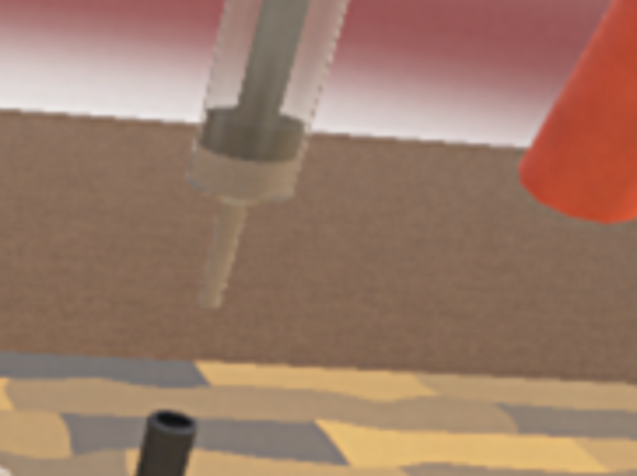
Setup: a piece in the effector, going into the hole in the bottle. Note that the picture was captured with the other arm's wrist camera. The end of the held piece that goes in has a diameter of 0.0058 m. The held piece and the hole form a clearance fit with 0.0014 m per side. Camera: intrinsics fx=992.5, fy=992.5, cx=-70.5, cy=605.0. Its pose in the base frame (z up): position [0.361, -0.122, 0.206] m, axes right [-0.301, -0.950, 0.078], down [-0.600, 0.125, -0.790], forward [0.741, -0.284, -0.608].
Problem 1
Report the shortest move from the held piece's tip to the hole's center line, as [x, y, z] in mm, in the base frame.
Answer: [0.3, 1.3, 0.0]

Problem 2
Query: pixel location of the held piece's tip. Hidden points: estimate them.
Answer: (208, 304)

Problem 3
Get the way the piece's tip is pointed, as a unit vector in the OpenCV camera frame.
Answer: [-0.08, 0.79, 0.61]

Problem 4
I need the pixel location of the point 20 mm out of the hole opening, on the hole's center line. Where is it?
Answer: (193, 339)

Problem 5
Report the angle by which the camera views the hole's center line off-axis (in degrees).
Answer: 65

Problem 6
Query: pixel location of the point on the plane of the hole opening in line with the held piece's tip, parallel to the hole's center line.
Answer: (178, 420)

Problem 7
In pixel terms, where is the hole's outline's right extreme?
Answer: (191, 424)

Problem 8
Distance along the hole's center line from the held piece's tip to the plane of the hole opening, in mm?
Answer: 28 mm

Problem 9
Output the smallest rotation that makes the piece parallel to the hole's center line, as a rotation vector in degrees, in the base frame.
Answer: [0, 0, 0]

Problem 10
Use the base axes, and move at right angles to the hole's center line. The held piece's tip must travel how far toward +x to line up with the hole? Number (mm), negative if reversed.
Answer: 0

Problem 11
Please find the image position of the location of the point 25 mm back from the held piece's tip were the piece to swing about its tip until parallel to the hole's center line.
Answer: (238, 184)

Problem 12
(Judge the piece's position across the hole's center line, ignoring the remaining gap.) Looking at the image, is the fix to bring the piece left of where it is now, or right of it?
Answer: The fix is to bring it left.

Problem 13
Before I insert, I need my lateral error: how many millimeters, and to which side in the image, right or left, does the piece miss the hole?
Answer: 1 mm, right

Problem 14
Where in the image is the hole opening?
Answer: (173, 420)

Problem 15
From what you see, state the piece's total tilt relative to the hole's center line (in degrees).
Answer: 0
